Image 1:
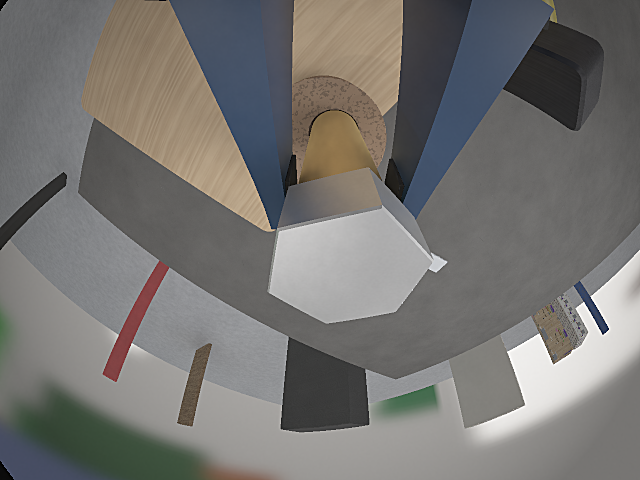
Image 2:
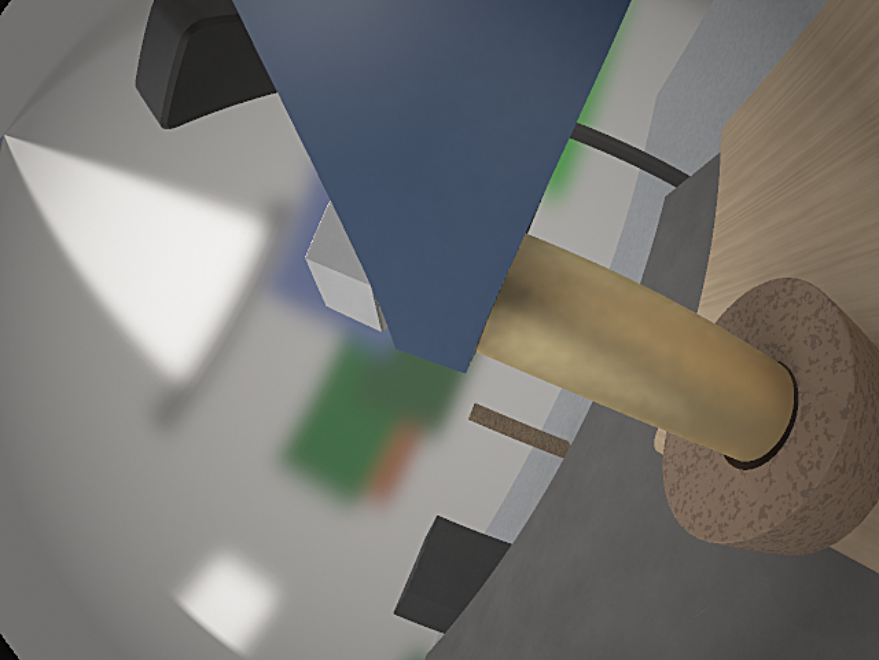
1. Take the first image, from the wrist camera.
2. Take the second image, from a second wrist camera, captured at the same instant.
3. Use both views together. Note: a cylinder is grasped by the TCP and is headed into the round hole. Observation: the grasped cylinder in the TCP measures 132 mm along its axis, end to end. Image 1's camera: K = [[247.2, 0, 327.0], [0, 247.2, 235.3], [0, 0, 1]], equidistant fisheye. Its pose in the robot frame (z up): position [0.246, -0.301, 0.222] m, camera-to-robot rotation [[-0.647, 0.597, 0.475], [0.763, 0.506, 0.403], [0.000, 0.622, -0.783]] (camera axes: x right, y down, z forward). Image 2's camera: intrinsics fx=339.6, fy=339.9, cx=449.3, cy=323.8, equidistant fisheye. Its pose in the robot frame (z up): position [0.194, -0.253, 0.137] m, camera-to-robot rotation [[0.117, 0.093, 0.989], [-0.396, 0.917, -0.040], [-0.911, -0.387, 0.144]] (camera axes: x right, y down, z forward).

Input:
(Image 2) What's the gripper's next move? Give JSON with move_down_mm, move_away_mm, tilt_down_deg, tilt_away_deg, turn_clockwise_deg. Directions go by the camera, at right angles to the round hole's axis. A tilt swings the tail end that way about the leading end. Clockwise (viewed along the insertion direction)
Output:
{"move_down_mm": 0.9, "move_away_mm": 1.1, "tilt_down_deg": 0, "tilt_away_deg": 0, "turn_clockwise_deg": 0}
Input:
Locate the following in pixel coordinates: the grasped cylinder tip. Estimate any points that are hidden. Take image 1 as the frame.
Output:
(334, 131)
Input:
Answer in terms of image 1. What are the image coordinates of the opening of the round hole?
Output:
(333, 133)
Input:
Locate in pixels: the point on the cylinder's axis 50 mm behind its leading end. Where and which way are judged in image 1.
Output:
(336, 155)
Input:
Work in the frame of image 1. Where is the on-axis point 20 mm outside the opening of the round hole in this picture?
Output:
(334, 141)
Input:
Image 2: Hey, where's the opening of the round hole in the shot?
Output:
(756, 414)
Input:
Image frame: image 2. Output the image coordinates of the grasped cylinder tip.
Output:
(759, 412)
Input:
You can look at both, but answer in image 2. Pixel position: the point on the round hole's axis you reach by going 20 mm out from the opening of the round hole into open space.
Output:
(716, 393)
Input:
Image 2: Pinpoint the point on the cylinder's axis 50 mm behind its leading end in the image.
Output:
(638, 352)
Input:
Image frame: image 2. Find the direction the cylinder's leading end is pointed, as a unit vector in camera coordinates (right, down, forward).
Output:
[0.91, 0.39, -0.14]
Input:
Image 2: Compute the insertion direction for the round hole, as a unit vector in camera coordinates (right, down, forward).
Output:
[0.91, 0.39, -0.14]
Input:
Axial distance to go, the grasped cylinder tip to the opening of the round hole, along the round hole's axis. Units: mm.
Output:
0.1 mm
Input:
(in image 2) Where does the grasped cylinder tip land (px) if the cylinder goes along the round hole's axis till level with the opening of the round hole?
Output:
(759, 412)
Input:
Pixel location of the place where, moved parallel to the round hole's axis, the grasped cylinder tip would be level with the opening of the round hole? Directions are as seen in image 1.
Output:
(334, 131)
